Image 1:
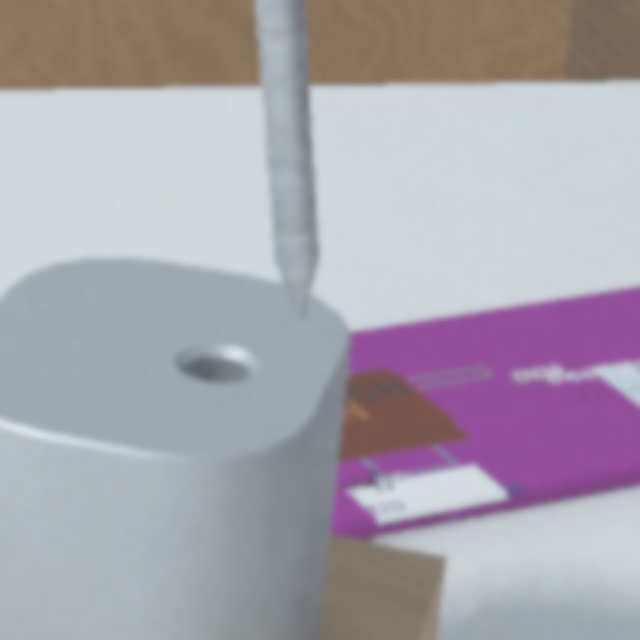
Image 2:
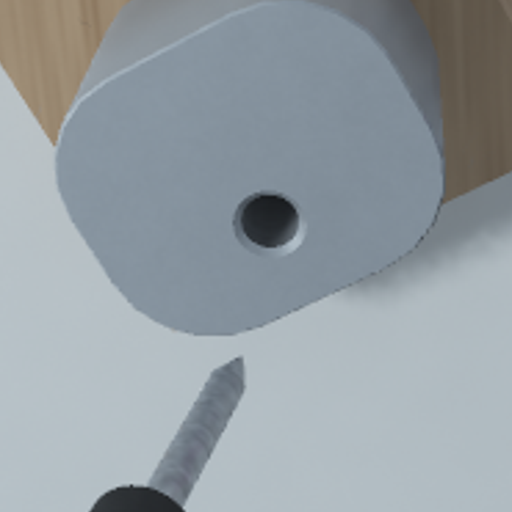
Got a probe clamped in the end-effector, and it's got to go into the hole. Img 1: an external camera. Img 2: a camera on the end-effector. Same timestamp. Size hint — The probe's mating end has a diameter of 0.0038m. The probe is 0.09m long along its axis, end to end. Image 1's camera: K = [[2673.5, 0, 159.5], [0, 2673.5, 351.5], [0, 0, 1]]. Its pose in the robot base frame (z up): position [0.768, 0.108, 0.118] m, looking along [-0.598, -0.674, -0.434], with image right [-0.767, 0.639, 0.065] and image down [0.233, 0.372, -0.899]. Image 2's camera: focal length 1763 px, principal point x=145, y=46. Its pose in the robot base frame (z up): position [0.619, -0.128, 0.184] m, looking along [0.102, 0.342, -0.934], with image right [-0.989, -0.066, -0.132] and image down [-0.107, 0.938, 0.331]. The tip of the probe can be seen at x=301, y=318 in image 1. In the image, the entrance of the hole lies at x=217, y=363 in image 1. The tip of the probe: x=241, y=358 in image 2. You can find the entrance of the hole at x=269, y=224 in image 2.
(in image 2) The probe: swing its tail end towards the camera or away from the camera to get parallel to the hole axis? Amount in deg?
away, 1°
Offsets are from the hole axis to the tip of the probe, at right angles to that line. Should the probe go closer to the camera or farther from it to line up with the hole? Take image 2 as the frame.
Closer
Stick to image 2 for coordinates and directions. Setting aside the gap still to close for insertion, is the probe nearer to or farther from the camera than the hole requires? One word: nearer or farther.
farther
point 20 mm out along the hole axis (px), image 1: x=235, y=153
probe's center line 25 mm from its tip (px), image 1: x=282, y=45
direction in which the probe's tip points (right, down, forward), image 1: [0.08, 0.86, 0.51]
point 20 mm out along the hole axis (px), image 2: x=255, y=313
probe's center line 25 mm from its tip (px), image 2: x=173, y=480
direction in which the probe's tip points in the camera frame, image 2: [0.29, -0.28, 0.91]
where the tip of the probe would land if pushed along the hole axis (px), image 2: x=248, y=316
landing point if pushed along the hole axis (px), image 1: x=291, y=416
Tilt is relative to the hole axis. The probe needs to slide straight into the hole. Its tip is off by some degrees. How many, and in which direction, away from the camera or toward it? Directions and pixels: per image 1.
5 degrees, away from the camera.
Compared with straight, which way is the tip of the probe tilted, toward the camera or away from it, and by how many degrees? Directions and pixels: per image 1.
Away from the camera, 5°
